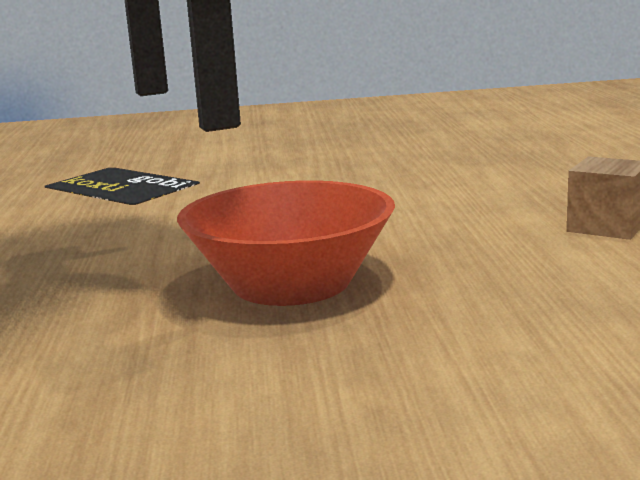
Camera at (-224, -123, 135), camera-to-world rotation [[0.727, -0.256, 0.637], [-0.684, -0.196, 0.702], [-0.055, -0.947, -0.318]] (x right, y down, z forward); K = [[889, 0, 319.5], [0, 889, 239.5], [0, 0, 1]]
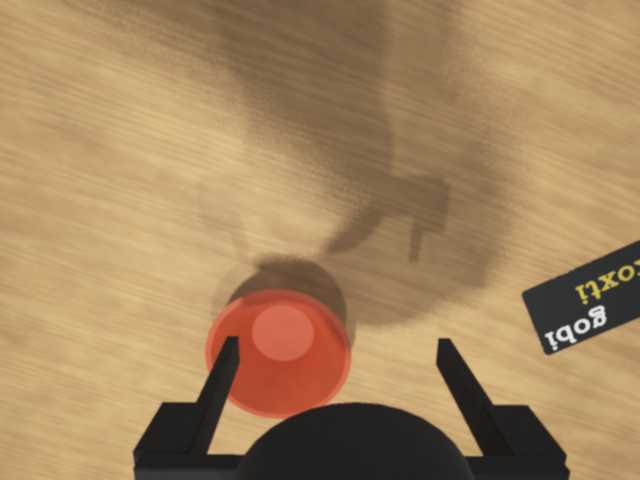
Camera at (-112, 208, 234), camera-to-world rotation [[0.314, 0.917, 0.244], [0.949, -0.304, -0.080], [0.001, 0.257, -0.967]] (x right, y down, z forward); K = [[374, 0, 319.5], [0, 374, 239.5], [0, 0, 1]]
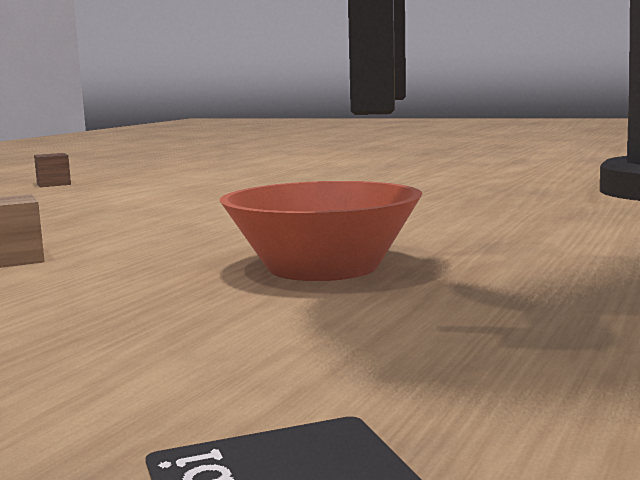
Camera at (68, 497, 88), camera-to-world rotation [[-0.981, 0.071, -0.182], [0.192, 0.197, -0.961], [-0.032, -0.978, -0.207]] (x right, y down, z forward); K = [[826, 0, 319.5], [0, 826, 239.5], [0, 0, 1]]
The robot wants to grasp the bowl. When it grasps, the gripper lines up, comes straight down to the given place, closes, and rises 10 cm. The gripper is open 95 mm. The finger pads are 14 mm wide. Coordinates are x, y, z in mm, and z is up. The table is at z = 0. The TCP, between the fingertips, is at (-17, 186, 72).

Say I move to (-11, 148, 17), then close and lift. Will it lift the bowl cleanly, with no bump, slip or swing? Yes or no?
Yes

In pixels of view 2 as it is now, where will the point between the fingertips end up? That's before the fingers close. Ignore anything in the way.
(281, 327)
